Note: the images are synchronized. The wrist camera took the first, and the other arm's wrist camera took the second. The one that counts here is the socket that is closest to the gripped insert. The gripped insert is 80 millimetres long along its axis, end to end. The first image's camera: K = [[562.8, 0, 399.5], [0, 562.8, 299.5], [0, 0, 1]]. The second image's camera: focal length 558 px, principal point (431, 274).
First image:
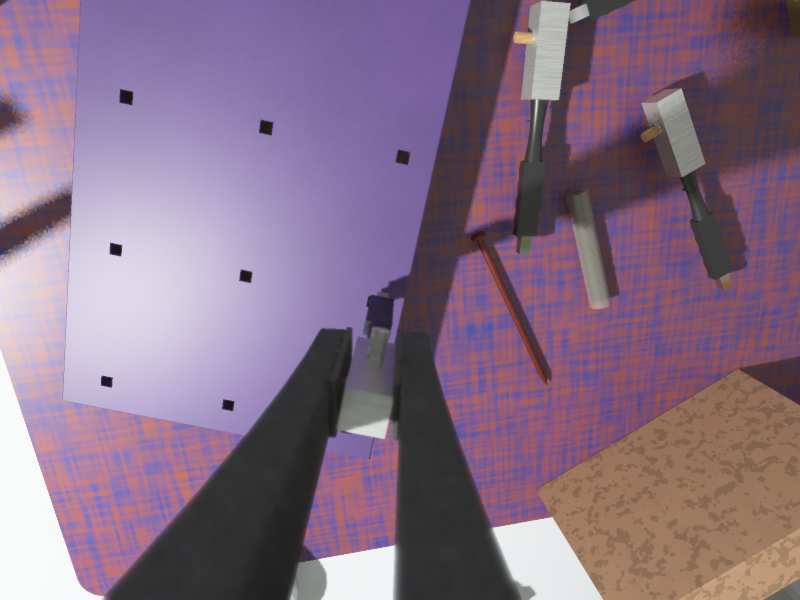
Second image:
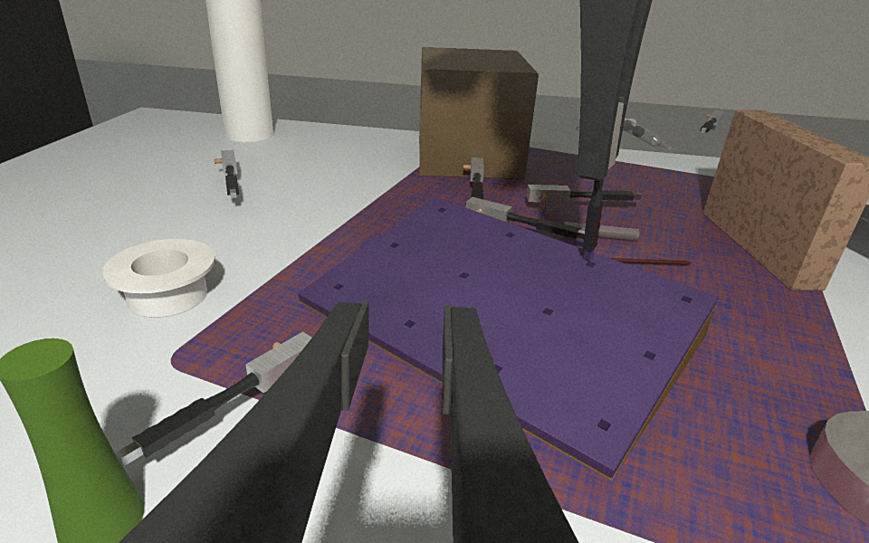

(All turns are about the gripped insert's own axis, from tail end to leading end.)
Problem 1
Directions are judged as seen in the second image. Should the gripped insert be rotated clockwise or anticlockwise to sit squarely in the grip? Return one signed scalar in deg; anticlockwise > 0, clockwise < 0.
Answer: 10

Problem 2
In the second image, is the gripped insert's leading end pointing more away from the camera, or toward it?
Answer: Away
